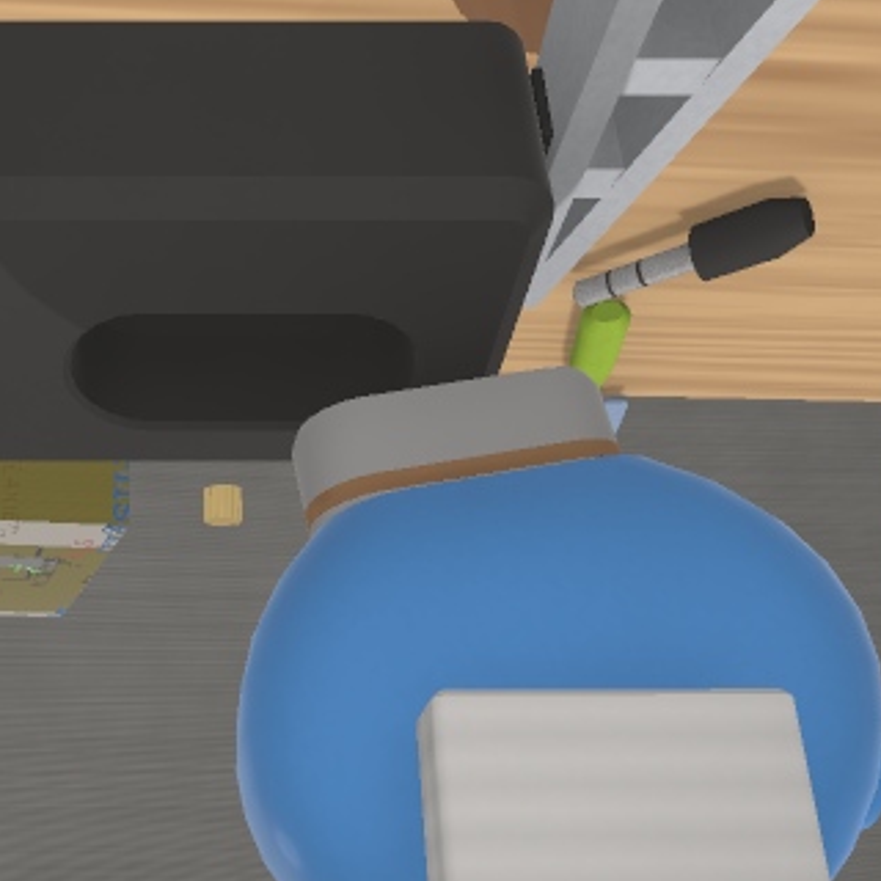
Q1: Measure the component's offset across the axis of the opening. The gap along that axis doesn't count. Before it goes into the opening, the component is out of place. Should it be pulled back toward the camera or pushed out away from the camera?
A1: Pulled back

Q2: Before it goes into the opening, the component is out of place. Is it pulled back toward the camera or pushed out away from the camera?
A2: Pushed out

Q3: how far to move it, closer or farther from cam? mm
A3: closer, 3 mm

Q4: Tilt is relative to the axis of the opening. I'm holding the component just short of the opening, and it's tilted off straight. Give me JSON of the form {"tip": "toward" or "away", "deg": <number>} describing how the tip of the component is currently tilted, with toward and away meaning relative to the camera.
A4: {"tip": "toward", "deg": 10}

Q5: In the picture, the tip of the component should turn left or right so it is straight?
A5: right

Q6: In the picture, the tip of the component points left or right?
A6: left

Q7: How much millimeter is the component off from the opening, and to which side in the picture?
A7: 17 mm to the right
